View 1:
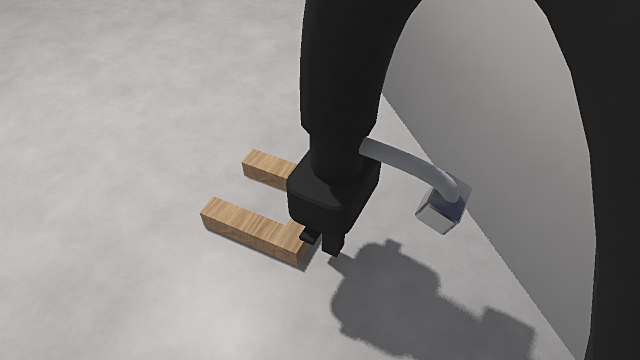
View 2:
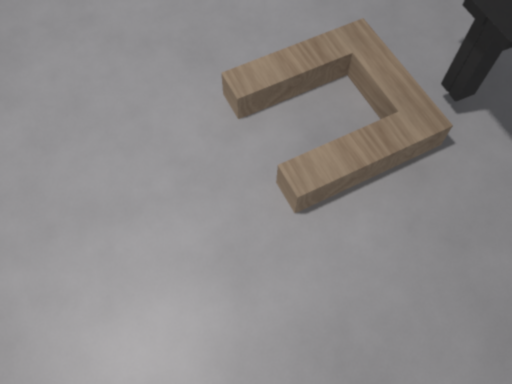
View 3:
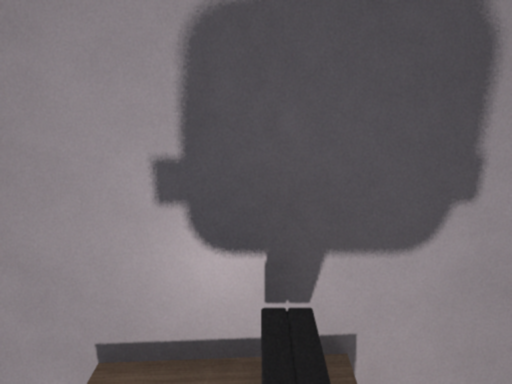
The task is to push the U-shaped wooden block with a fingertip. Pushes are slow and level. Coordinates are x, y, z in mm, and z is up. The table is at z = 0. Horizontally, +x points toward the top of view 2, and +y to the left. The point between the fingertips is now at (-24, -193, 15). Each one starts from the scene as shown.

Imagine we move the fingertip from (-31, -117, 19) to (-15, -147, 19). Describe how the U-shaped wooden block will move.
It slides along with almost no turn.

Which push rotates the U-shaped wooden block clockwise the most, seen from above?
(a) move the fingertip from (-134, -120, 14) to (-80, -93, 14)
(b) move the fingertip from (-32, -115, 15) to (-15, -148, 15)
(a)

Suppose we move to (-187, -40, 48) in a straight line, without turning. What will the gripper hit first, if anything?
The U-shaped wooden block

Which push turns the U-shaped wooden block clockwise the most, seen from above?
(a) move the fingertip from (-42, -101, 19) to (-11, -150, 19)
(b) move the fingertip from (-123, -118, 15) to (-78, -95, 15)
(b)

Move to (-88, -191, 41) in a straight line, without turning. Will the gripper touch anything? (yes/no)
no

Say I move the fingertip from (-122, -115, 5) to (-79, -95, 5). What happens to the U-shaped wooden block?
It slides, and turns clockwise by about 10° (seen from above).
